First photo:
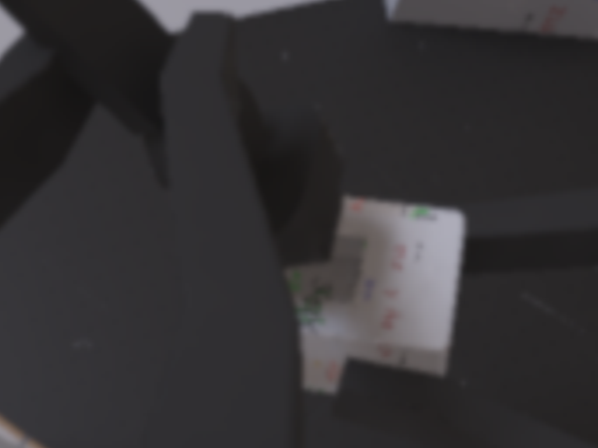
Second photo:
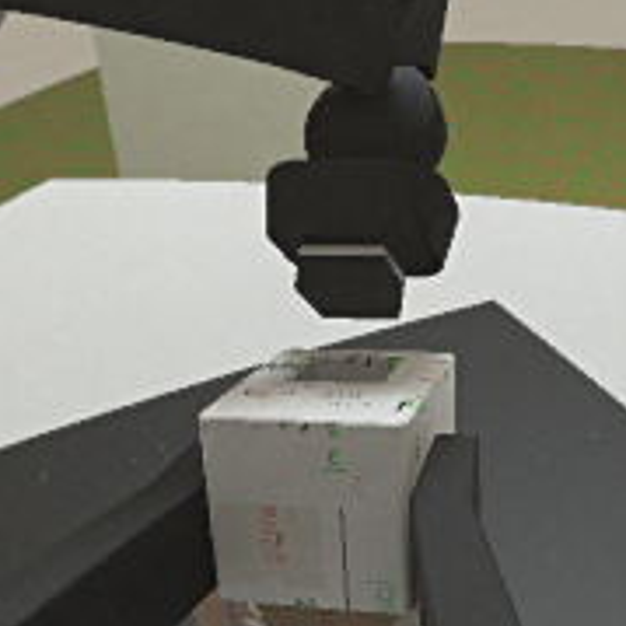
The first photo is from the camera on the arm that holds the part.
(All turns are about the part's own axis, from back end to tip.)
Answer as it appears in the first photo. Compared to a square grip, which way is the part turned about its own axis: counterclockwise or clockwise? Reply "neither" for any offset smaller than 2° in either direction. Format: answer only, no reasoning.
clockwise
